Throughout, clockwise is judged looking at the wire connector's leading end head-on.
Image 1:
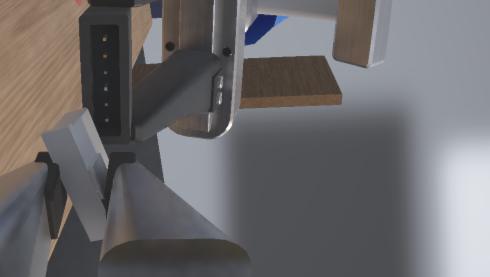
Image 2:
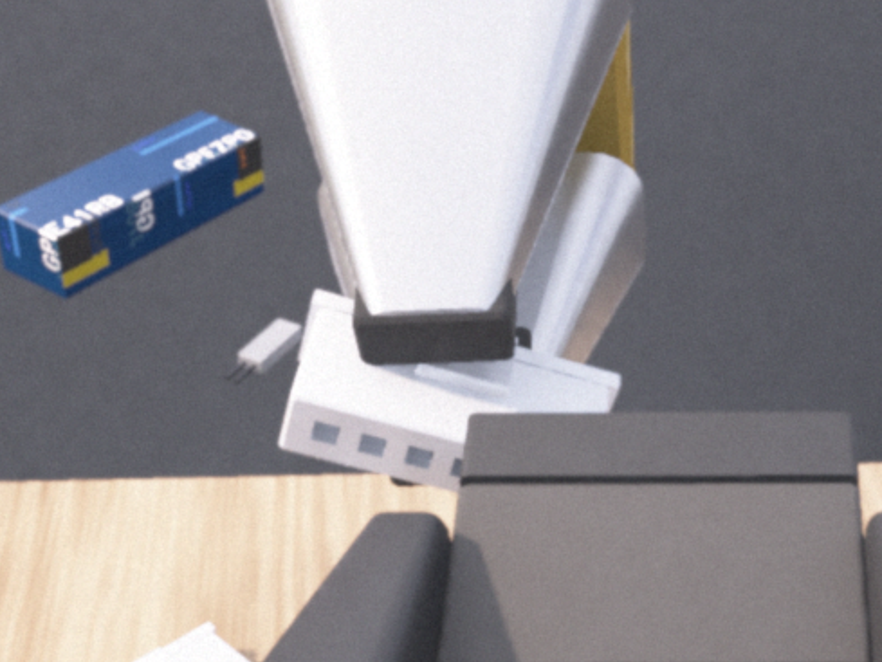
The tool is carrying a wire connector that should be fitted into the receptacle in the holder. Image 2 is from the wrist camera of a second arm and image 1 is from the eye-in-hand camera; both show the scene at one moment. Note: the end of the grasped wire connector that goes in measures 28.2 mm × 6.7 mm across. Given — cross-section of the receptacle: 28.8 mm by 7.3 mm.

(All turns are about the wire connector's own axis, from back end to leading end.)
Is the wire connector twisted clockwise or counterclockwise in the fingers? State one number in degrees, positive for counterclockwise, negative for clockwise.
-19.7

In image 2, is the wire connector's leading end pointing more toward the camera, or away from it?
toward

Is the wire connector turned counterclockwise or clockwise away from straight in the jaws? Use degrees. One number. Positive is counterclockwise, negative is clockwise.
-19.7
